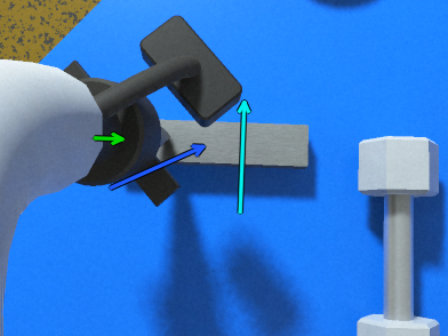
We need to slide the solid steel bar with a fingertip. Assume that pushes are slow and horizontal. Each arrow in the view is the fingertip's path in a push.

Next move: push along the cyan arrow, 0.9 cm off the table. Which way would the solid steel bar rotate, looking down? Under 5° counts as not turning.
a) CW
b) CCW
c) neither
b
